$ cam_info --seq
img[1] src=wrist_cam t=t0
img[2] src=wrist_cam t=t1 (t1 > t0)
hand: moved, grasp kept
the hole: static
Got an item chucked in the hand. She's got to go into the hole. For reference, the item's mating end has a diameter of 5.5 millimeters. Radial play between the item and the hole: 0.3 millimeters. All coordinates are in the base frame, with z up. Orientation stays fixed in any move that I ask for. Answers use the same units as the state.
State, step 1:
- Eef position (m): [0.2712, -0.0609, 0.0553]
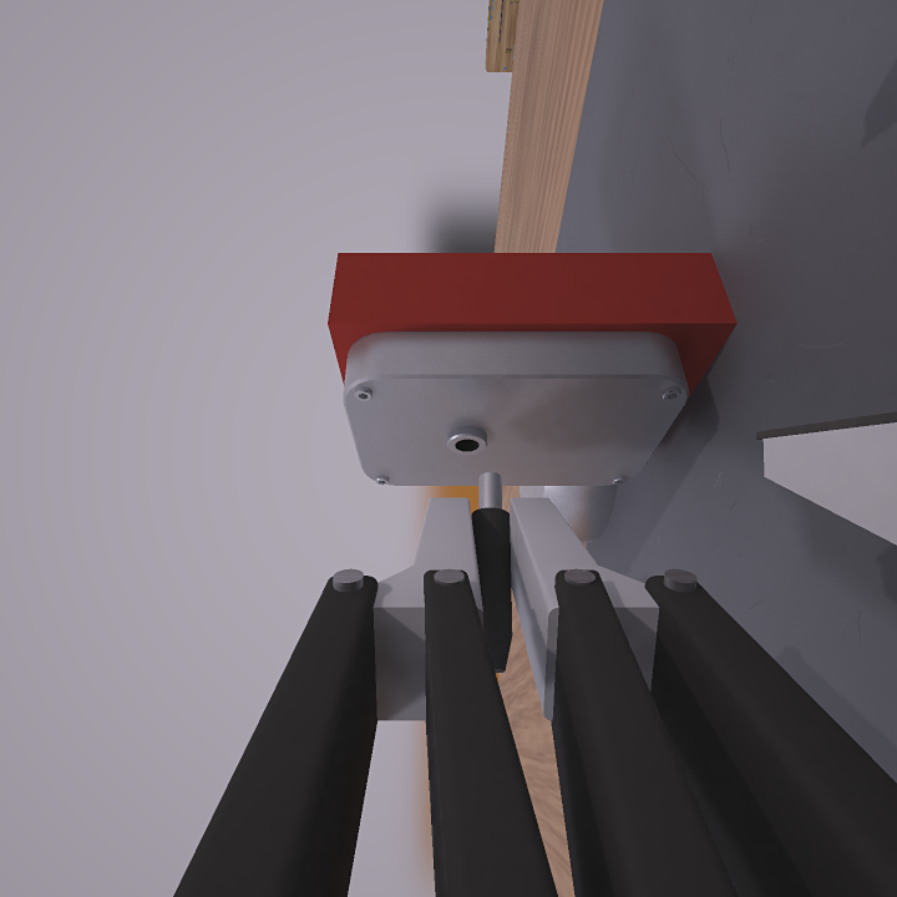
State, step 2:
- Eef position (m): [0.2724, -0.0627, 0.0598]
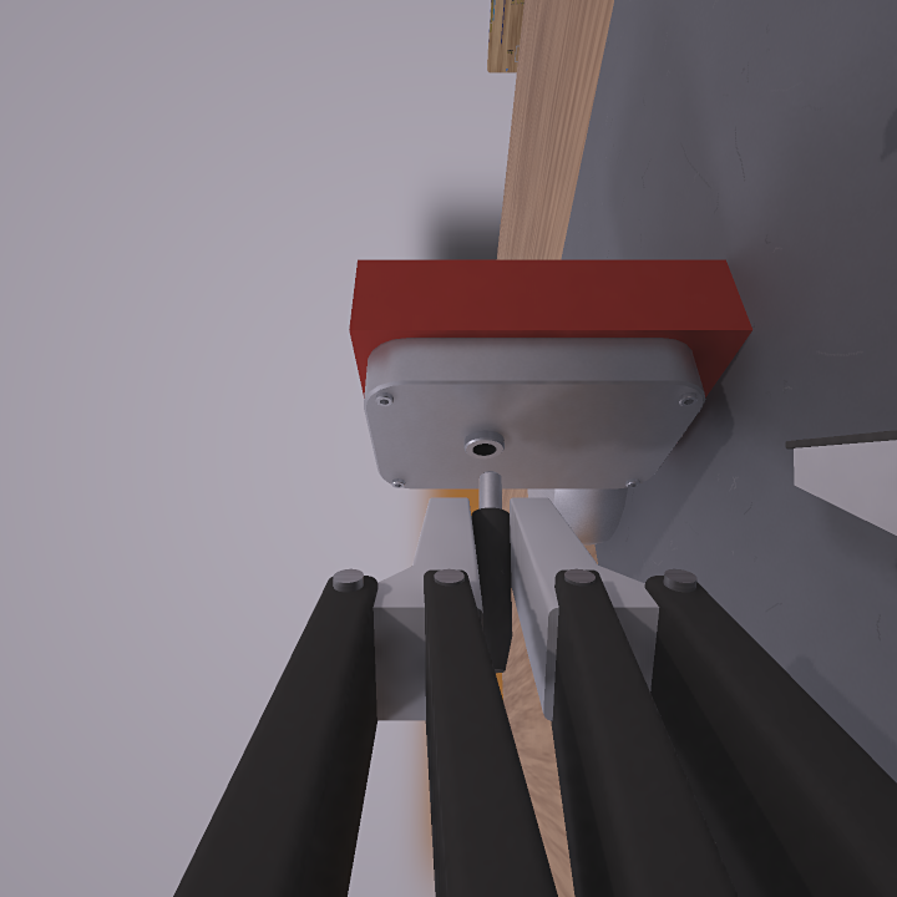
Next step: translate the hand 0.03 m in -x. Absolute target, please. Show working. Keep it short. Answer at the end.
Now at [0.2724, -0.0627, 0.0598]
Move by [-0.0300, 0.0000, 0.0000]
x: 0.2724 - 0.0300 = 0.2424
y: -0.0627 + 0.0000 = -0.0627
z: 0.0598 + 0.0000 = 0.0598
Answer: [0.2424, -0.0627, 0.0598]
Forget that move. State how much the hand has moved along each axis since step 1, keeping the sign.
[0.0012, -0.0018, 0.0045]
